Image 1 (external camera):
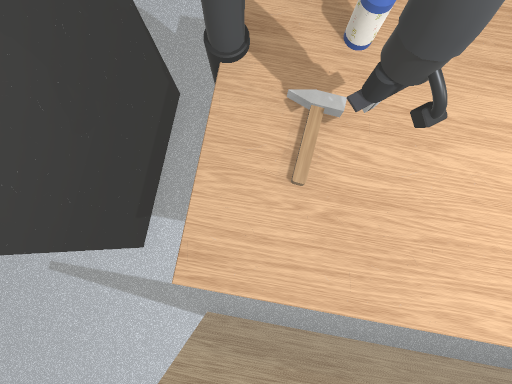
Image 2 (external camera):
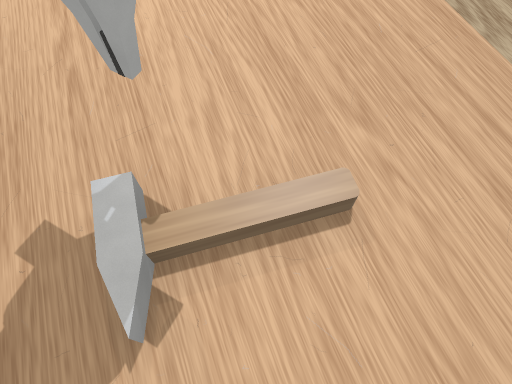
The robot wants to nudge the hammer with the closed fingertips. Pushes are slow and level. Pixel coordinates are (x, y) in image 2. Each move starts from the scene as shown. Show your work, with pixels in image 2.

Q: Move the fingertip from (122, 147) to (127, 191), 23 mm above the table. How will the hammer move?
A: Center of mass: (135, 238)
The line of the push goes through the center of mass.
That leaves almost no lever to turn it.
Answer: It slides along with almost no turn.

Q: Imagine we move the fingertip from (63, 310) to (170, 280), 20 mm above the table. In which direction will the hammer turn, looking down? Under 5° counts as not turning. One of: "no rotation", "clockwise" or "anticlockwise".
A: Center of mass: (135, 238)
Looking along the push, its line passes 37 mm right of the center of mass.
Pushing on the right turns it counterclockwise.
Answer: anticlockwise
